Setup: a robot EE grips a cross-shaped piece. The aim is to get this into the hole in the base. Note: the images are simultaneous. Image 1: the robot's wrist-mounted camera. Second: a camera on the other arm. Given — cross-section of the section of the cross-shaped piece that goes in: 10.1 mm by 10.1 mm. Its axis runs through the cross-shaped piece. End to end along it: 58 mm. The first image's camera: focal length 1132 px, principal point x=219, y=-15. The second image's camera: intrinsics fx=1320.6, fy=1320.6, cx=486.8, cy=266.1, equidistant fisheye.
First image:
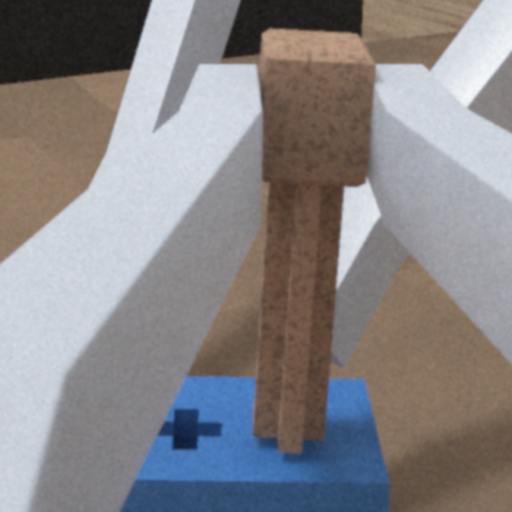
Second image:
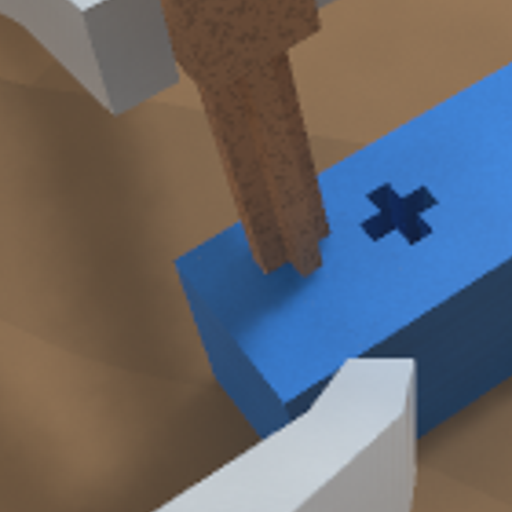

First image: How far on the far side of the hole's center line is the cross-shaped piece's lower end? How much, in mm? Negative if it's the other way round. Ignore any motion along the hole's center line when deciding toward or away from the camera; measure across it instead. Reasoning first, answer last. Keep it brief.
The first image: tip at x=288, y=433, hole at x=185, y=428
The second image: tip at x=292, y=247, hole at x=399, y=213
Let g be the gap along the axis, d the offset away from the first image's camera, and s the offset to the right in the first image
s ≈ 14.8 mm
In the first image it looks -0.5 mm out along the axis: 0.85 g + 0.52 d - 0.03 s = -0.5
In the second image it looks -2.9 mm out along the axis: 0.62 g - 0.69 d - 0.38 s = -2.9
Solving: g = 1.5 mm, d = -2.6 mm
So: -2.6
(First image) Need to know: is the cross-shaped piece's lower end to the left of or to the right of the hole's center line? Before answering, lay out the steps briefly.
Tip at x=288, y=433, hole at x=185, y=428
Gap along the axis ≈ 1.5 mm
Pushed straight in, it lands at x=287, y=442
Its miss has a component of 102.3 px to the right
Scale that way ≈ 6.9 px/mm
Offset = 102.3 / 6.9 = 14.8 mm
So: right
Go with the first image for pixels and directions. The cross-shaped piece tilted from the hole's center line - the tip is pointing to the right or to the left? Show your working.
Tip at x=288, y=433
50 mm back along its center line: x=312, y=96
If it were straight, that would be at x=298, y=95
The difference has a component of 14.6 px to the right
At about 7.39 px/mm, that's 14.6 / 7.39 = 2.0 mm
Its rear end leans asin(2.0 / 50) = 2° that way, so its tip points to the left
So: left
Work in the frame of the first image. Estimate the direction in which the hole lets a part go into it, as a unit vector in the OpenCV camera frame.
[-0.02, 0.98, 0.17]
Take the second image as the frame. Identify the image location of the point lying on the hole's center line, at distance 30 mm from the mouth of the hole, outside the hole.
x=382, y=54
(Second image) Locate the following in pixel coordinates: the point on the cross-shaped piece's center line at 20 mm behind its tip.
x=264, y=149
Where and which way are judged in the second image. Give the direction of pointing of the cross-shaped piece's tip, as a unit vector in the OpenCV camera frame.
[0.05, 0.56, 0.82]
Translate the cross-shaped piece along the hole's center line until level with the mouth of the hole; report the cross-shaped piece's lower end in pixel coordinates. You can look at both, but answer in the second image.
x=294, y=254
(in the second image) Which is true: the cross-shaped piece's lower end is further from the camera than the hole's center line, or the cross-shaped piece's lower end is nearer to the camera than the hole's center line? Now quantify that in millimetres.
3.9 mm nearer
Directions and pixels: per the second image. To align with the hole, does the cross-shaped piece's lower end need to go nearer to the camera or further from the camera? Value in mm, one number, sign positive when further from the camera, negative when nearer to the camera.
3.9
